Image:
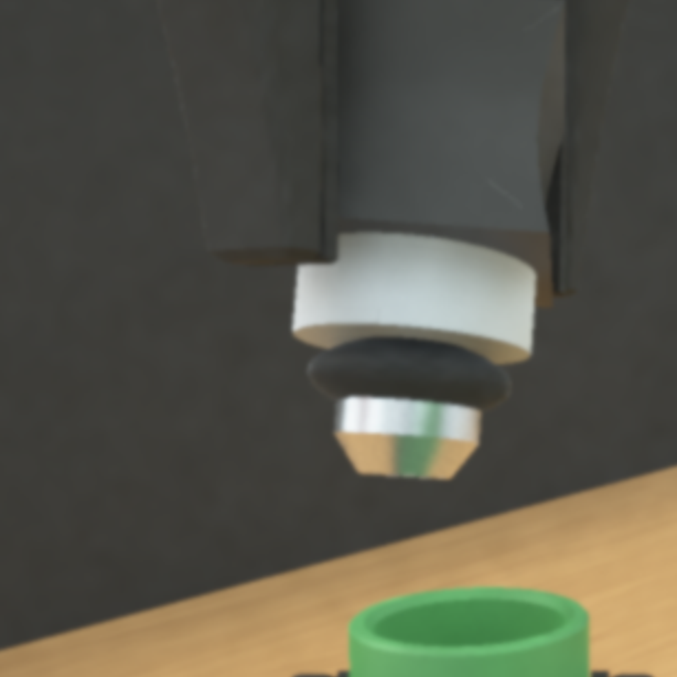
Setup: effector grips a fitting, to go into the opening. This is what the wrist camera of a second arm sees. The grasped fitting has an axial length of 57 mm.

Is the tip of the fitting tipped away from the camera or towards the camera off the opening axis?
Towards
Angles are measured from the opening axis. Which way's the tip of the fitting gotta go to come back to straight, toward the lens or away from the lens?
Away
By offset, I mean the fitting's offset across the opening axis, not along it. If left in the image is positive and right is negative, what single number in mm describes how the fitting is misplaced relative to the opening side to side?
+7.7 mm
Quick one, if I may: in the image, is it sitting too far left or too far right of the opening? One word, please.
left
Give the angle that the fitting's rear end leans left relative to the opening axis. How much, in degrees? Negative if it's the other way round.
-6
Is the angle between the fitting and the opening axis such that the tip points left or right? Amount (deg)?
6 degrees left
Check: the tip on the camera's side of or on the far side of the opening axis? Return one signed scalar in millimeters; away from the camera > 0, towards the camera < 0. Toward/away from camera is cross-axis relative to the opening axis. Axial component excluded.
21.7
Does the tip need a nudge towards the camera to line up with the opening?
Yes
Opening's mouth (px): [470, 614]
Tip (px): [404, 475]
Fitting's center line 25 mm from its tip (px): [418, 294]
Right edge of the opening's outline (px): [565, 609]
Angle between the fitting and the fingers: 9 degrees
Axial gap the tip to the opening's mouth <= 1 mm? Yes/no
No
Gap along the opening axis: 13.9 mm
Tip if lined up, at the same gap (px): [468, 495]
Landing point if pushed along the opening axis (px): [407, 575]
